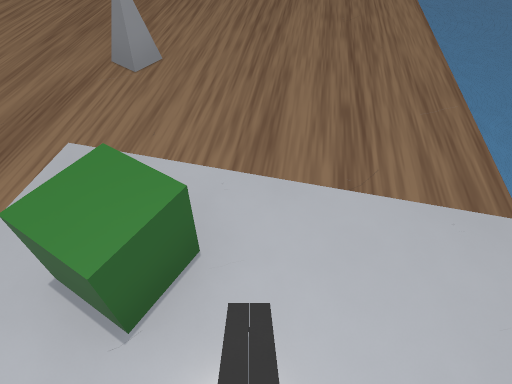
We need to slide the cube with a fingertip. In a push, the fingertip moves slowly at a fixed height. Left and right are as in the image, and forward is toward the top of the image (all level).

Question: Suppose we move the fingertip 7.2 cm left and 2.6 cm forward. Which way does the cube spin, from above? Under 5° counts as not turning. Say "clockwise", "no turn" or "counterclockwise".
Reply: clockwise
